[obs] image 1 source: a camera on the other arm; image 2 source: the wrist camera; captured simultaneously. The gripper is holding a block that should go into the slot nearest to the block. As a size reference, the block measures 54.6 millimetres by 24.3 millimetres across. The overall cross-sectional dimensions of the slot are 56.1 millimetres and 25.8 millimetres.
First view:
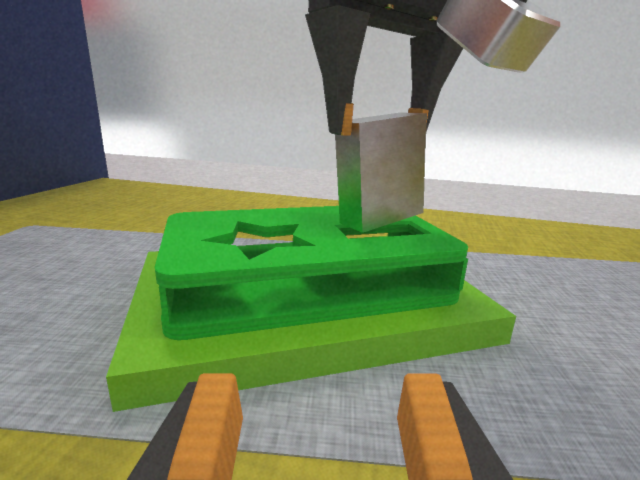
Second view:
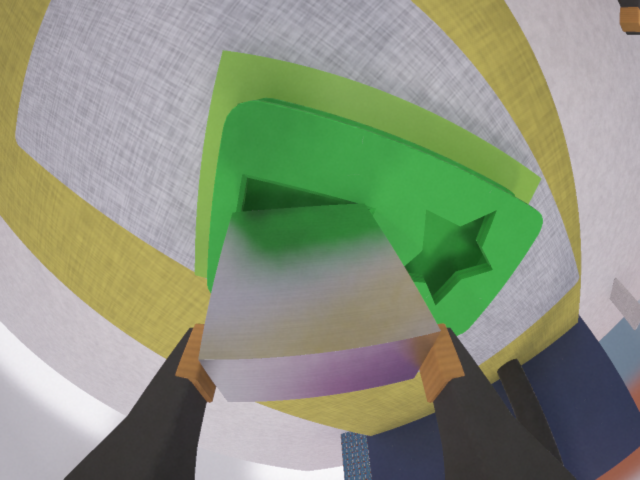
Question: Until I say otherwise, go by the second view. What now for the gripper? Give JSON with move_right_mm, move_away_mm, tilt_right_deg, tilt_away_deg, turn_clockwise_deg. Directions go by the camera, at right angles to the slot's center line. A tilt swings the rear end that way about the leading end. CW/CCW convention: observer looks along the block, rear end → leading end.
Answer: {"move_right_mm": 0.4, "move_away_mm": -2.0, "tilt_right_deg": -7, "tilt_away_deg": -1, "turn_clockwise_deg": 17}
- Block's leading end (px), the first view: (382, 217)
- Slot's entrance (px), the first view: (382, 229)
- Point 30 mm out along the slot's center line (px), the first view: (386, 186)
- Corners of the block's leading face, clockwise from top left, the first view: (339, 223), (398, 205), (423, 212), (362, 232)
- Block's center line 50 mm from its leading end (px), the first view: (381, 144)
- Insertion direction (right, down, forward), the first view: [-0.04, 0.94, 0.34]
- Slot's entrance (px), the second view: (302, 220)
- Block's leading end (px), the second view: (300, 232)
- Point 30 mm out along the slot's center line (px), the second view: (300, 260)
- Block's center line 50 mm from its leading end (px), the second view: (315, 326)
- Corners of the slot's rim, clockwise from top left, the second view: (246, 179), (370, 211), (350, 256), (237, 229)
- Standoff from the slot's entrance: 7.5 mm
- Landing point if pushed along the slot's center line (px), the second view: (300, 224)
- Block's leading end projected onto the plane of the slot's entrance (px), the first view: (381, 228)
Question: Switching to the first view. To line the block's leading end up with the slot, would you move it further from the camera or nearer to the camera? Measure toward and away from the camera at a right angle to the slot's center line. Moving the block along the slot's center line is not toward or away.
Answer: Nearer
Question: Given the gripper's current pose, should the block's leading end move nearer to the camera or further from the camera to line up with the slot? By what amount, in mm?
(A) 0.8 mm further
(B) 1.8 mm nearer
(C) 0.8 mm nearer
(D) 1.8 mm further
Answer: B
